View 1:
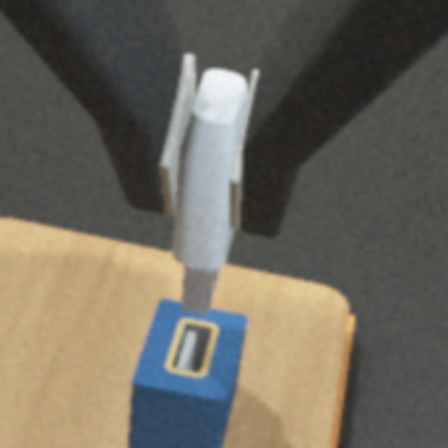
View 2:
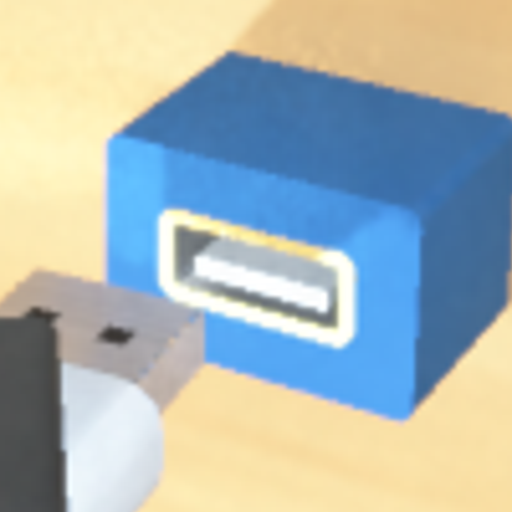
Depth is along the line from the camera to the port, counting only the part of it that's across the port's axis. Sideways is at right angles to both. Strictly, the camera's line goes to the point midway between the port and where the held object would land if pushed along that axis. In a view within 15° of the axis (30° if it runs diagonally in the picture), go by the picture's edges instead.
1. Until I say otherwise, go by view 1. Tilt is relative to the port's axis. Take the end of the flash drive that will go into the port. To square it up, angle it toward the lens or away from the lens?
Toward the lens

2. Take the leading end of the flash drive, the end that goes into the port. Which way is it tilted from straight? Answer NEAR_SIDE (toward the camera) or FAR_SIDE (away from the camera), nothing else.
FAR_SIDE

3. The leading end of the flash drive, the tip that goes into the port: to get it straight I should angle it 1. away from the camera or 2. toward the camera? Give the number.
2

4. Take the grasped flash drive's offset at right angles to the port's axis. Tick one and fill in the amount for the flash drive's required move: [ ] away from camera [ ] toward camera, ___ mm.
Toward camera, 5.3 mm

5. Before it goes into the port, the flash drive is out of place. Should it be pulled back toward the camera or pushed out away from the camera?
Pulled back

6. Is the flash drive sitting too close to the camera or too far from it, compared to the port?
Too far
